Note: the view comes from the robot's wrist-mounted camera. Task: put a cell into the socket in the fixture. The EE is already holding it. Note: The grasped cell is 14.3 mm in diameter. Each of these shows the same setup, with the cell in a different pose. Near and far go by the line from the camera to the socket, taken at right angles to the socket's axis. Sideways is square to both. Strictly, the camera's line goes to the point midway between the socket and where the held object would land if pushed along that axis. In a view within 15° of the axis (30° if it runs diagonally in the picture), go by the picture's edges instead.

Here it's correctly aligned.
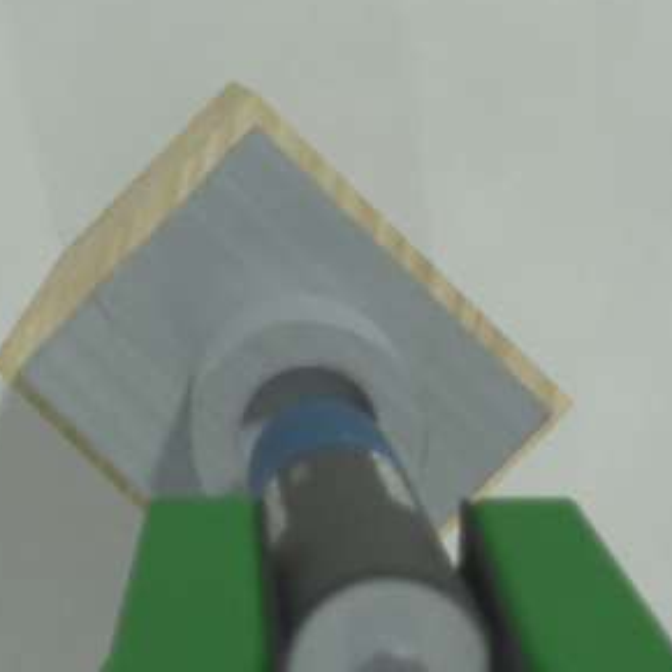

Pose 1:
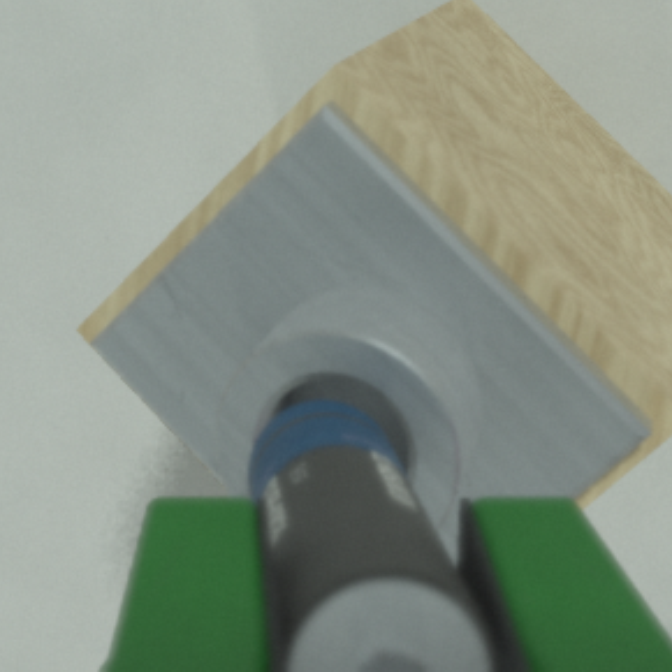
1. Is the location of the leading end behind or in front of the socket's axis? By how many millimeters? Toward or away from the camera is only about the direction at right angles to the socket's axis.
0.1 mm behind
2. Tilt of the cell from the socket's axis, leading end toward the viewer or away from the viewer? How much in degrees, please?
15° away

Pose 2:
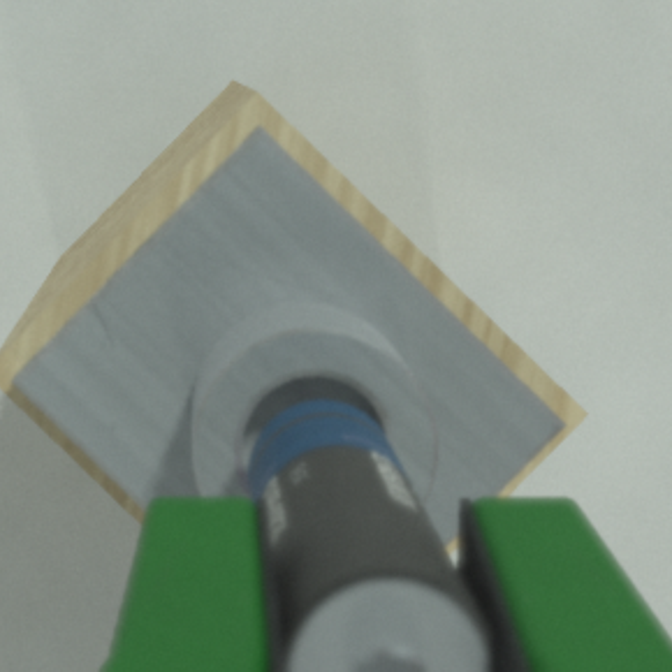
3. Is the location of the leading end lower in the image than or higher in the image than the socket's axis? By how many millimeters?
0.1 mm lower
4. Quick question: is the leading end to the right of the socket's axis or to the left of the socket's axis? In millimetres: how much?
0.0 mm
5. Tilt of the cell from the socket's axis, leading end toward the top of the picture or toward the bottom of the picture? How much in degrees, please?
0°

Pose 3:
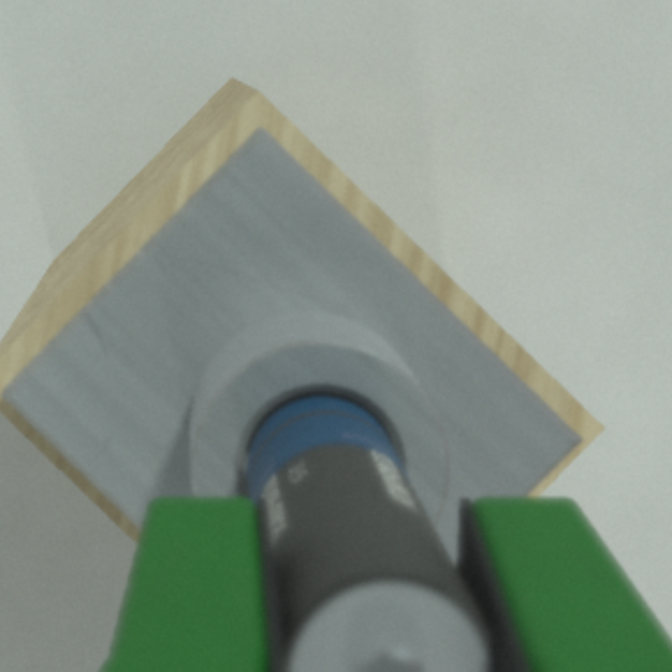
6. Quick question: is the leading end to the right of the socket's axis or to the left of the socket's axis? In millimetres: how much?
0.0 mm
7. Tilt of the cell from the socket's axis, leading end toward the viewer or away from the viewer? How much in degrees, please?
0°

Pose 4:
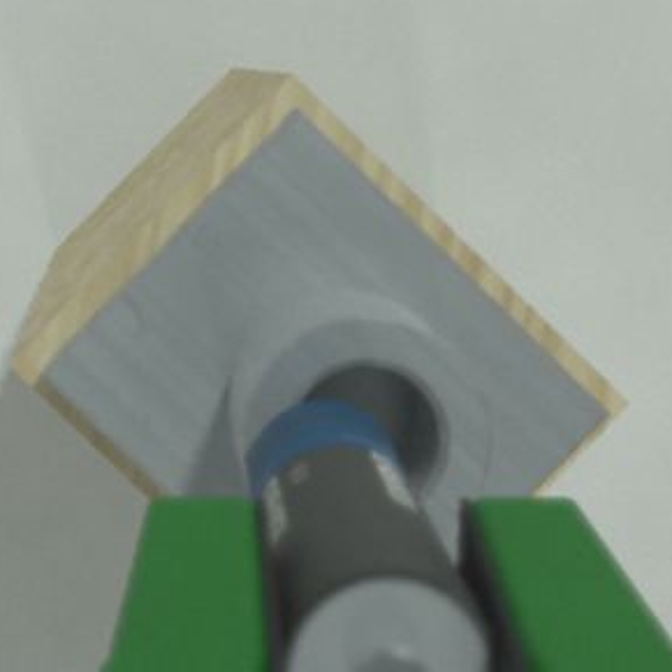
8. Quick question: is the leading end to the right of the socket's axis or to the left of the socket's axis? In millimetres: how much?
5.2 mm left
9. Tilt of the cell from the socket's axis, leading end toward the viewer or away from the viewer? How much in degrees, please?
1° away

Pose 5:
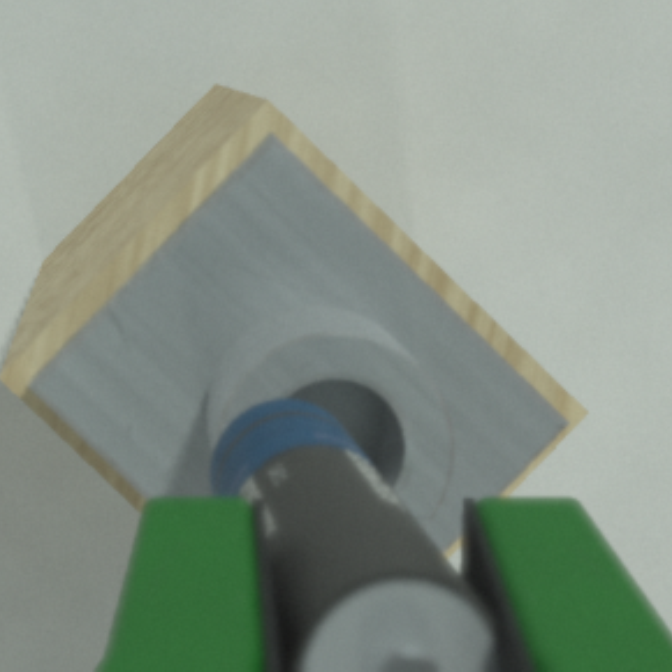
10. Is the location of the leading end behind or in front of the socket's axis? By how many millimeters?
3.9 mm in front
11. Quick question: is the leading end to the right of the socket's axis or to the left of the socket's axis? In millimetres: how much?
5.6 mm left
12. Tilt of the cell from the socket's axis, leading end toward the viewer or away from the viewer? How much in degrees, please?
1° toward

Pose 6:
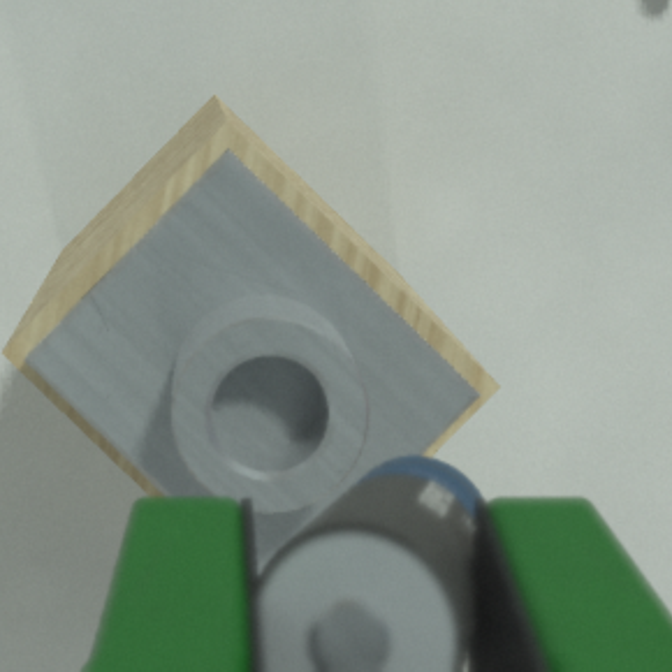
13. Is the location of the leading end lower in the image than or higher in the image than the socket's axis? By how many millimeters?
0.5 mm higher
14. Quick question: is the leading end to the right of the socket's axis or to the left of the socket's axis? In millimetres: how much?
11.5 mm right
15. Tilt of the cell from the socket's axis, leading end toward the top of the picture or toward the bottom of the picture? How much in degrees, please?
10° down
